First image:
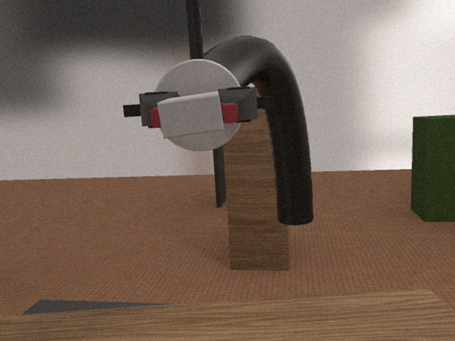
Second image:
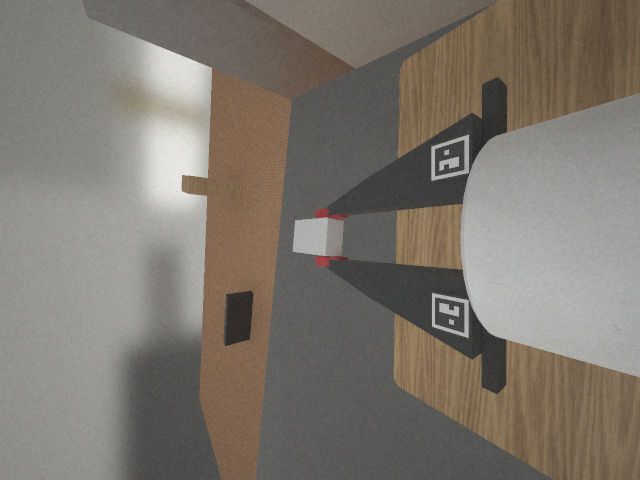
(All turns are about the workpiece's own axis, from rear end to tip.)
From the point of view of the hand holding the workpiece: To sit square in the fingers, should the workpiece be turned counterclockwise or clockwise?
counterclockwise

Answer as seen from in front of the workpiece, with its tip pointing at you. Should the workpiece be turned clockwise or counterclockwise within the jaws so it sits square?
clockwise

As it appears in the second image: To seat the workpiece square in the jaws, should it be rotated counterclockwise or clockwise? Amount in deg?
counterclockwise, 5 degrees

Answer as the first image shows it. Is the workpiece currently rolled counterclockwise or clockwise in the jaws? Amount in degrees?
counterclockwise, 5 degrees
